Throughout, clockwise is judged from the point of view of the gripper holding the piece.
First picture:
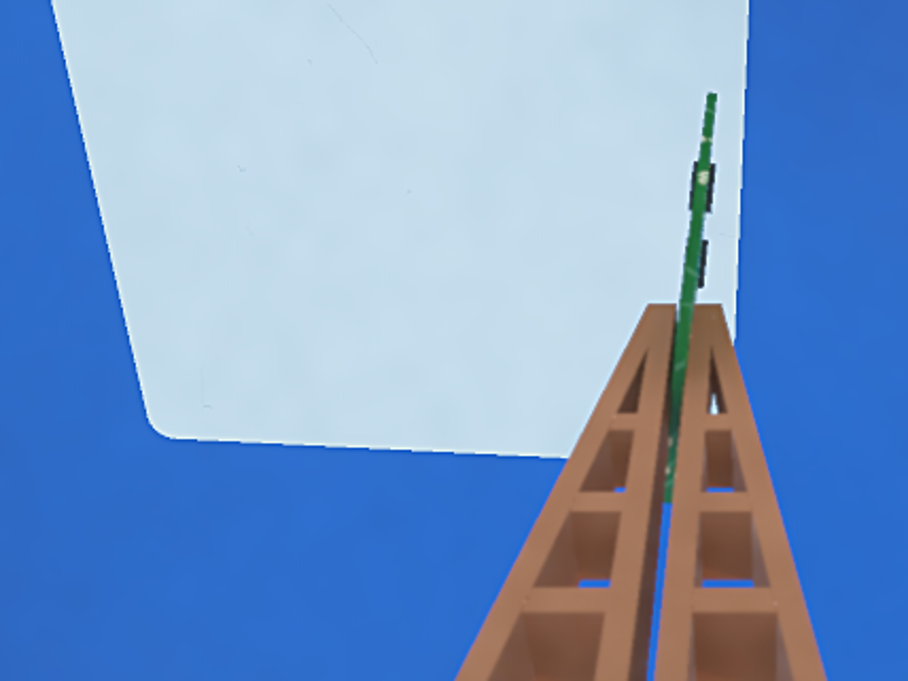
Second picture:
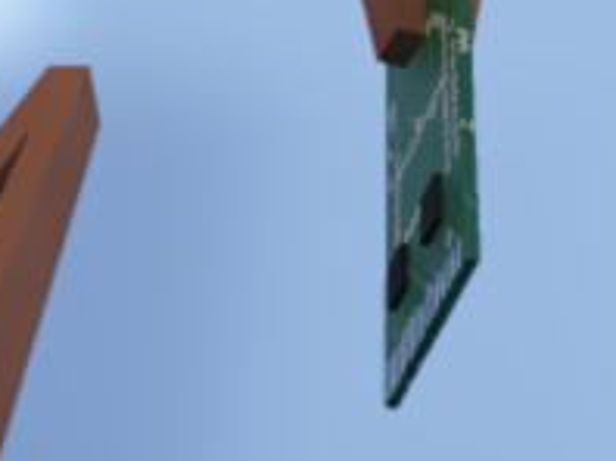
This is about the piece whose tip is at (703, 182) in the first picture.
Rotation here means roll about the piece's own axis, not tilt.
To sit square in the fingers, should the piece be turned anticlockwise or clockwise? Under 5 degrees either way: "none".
anticlockwise
